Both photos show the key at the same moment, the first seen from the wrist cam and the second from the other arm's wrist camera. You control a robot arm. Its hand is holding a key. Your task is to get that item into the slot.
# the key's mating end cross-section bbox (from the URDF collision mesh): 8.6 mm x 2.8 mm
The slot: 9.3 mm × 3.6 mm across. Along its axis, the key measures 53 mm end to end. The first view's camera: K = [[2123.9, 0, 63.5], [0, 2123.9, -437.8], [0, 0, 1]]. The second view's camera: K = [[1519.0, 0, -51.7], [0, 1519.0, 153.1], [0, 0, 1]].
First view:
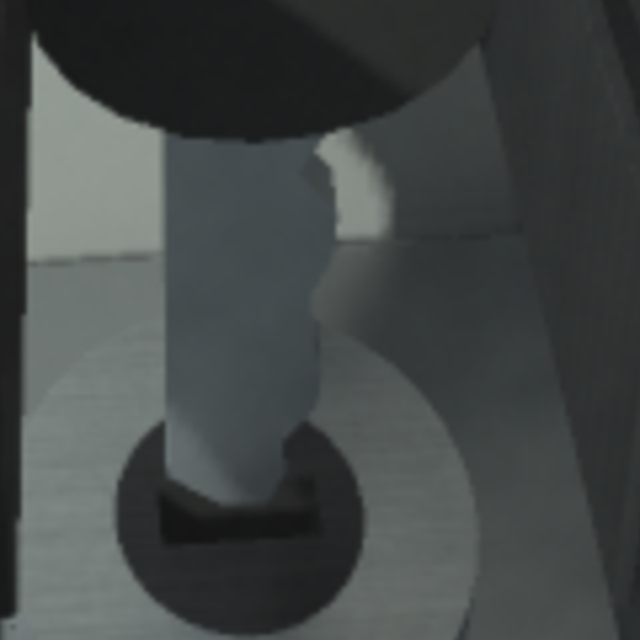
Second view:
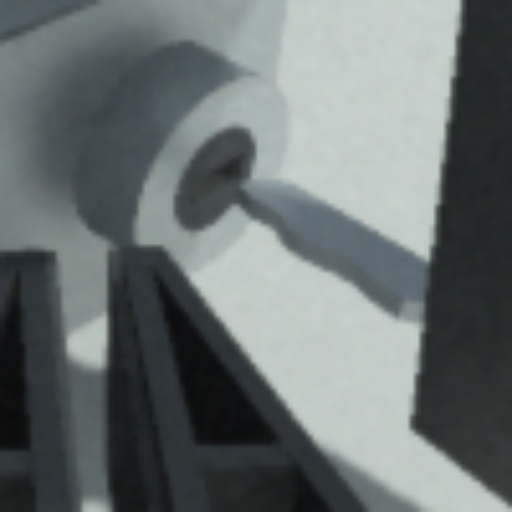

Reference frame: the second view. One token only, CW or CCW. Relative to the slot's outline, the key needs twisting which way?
CCW

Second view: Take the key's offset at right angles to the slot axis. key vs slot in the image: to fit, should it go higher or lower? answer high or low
low
